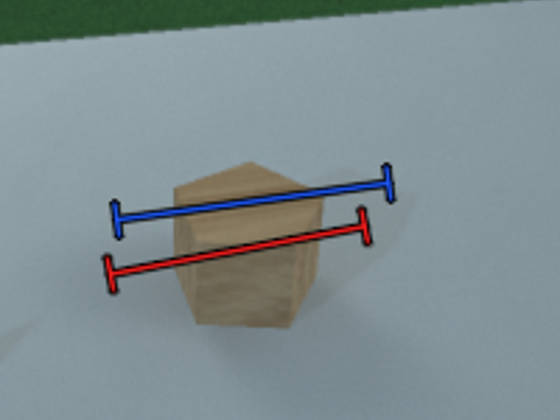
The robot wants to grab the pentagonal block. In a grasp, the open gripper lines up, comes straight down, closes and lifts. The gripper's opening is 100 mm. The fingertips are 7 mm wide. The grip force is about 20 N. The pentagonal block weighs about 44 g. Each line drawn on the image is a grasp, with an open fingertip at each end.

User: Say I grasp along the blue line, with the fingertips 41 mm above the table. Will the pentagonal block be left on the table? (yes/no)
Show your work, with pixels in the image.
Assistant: Open fingertips: (116, 219) and (388, 183)
Way in: clear.
Between the pads: nothing. They close 4 mm short of it.
Answer: yes
